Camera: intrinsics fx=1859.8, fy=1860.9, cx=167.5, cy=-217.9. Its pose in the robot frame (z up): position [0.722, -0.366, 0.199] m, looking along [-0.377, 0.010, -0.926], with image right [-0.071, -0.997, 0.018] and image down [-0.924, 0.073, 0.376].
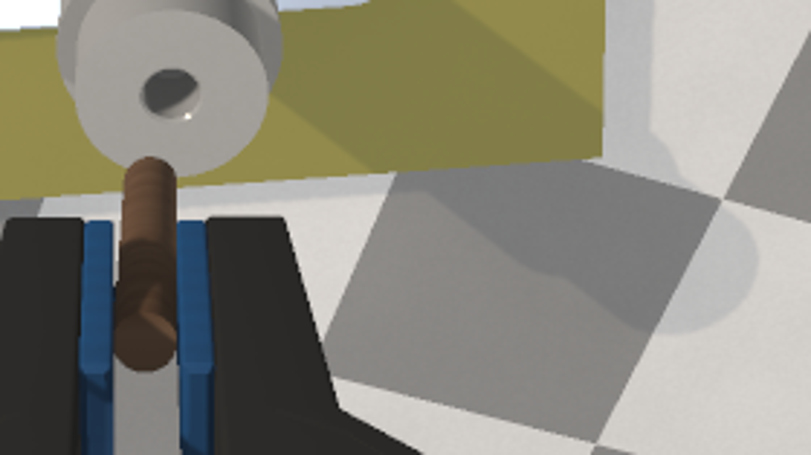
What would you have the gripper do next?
Swing the gripped rod's tail end 12 degrees to the far side, pivoting on its tip. Move the gripped rod 2 mm right and 2 mm to the far side. Then push it straight in.
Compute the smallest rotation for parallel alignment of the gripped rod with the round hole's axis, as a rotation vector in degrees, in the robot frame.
[0, -12, 0]
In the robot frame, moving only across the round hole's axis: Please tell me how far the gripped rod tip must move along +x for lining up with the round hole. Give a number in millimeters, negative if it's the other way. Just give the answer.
-2
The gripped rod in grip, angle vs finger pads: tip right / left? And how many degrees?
right, 1 degree
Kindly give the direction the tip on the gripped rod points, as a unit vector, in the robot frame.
[-0.21, -0.01, -0.98]
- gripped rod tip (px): (150, 181)
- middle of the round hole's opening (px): (171, 95)
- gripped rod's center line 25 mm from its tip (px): (145, 316)
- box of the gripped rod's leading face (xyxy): [123, 156, 176, 206]
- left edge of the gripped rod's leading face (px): (123, 182)
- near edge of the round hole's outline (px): (170, 70)
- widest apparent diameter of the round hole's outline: 57 px
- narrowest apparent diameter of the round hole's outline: 49 px
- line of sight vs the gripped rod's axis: 22 degrees
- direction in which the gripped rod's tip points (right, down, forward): [0.00, -0.18, 0.98]
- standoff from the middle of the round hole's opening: 16 mm
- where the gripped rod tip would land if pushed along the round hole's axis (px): (148, 81)
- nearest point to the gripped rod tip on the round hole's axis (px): (175, 196)
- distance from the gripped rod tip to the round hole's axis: 3 mm
